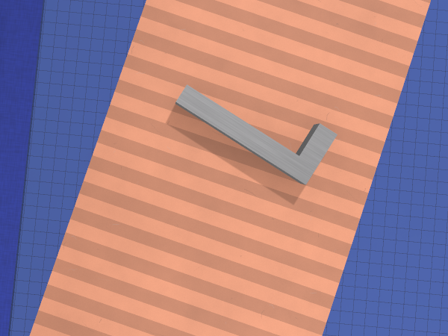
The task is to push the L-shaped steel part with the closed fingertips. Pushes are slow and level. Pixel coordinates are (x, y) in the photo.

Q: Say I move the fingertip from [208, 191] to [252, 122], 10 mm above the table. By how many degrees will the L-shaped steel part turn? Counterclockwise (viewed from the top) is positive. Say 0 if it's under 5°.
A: -21
